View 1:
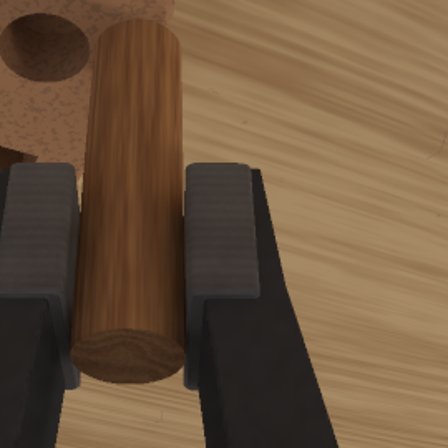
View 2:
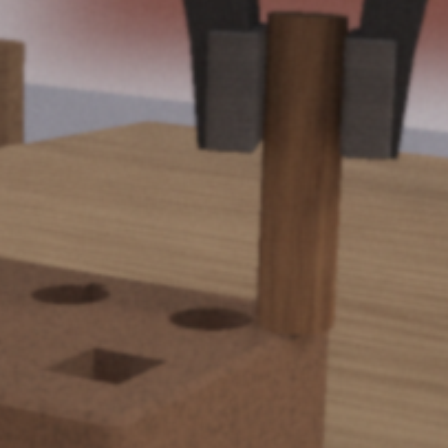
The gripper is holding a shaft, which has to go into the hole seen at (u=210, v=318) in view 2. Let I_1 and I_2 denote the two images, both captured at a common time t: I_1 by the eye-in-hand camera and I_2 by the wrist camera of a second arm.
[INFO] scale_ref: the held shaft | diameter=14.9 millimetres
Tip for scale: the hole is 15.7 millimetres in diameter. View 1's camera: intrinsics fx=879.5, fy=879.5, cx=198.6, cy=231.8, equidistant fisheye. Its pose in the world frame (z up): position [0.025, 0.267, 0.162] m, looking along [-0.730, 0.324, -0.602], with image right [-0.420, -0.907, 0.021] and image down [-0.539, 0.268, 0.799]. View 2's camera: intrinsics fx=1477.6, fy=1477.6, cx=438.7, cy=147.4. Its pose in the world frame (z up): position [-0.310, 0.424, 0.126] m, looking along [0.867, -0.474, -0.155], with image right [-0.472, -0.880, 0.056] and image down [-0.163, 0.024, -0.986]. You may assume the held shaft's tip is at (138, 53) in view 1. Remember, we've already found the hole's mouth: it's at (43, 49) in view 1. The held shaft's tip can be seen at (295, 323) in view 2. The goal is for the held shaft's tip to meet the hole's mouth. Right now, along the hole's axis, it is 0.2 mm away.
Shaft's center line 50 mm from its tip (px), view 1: (129, 304)
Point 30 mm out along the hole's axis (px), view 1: (24, 183)
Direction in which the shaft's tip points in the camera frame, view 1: [-0.02, -0.80, 0.60]
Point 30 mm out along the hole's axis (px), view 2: (215, 162)
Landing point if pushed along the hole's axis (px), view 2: (295, 324)
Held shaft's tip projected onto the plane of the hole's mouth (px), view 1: (138, 52)

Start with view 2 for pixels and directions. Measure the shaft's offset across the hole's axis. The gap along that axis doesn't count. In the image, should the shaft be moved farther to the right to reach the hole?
No

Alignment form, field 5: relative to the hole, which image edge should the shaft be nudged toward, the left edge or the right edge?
Left edge

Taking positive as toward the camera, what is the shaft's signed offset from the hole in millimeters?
+2.3 mm

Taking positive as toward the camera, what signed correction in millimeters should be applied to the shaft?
-2.3 mm
